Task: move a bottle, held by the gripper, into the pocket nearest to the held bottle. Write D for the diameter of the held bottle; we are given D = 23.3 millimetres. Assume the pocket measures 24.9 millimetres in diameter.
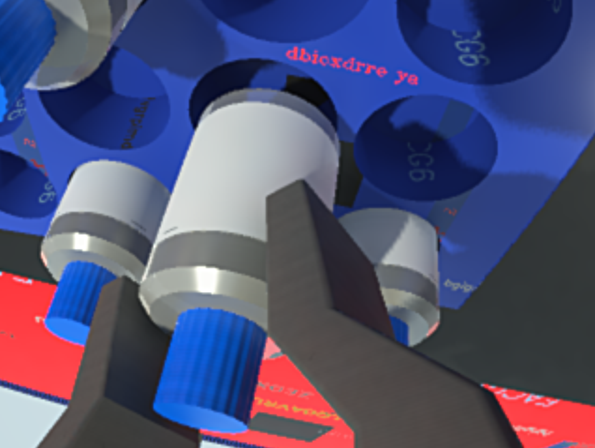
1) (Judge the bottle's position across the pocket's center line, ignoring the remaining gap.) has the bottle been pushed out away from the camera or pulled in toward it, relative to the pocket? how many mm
pushed out away from the camera, 2 mm
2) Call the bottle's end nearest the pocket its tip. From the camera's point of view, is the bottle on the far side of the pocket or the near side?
The far side
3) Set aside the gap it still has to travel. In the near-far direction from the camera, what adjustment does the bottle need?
Move it nearer the camera.
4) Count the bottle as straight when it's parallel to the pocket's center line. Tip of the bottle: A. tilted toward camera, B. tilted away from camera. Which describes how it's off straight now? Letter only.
A
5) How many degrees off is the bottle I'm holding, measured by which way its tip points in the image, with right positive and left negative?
2°
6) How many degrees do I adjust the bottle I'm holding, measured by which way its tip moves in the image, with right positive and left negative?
-2°
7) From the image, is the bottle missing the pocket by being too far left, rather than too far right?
No
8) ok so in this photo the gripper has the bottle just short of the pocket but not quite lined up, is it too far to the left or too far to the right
too far to the right
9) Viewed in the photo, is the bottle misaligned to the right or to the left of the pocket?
Right
